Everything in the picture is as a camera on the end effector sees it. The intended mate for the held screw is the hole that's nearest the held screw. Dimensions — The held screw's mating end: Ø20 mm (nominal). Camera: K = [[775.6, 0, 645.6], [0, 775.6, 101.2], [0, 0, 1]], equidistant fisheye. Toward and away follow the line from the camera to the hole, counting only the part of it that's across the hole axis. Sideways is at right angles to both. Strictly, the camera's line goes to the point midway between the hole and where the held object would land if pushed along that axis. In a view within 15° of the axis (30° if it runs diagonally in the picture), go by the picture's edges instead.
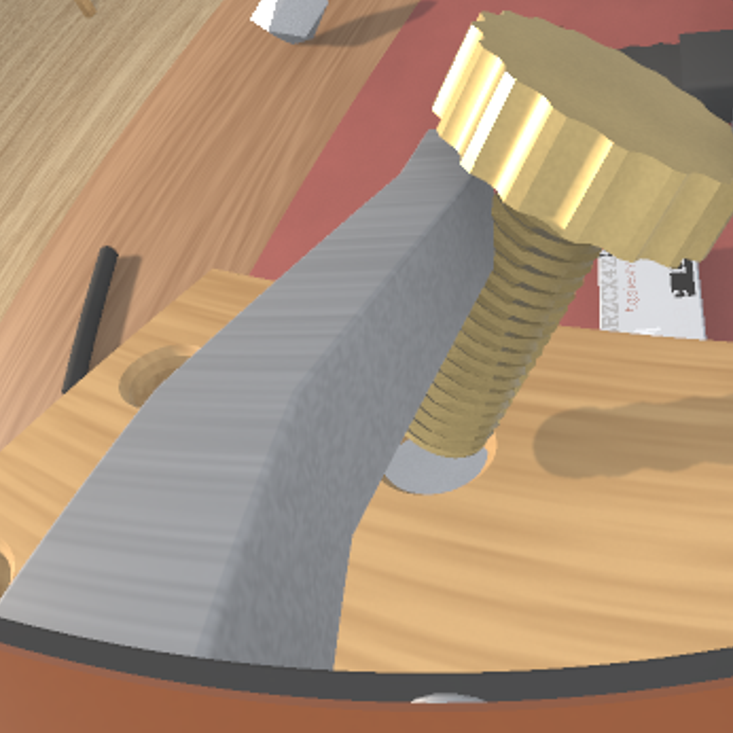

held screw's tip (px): (439, 420)
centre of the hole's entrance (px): (432, 448)
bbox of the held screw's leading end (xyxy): [393, 385, 483, 457]
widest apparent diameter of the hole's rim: 108 px
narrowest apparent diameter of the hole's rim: 73 px
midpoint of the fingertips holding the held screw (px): (613, 165)
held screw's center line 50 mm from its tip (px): (553, 210)
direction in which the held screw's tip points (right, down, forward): [-0.48, 0.84, 0.25]
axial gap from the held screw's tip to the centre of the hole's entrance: 7.4 mm
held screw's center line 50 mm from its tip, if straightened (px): (391, 179)
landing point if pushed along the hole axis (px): (446, 448)

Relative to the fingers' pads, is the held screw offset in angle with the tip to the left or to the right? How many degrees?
left, 30.0°

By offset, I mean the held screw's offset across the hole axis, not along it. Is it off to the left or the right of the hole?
right

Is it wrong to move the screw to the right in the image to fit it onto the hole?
Yes

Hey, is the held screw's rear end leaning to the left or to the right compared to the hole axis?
right
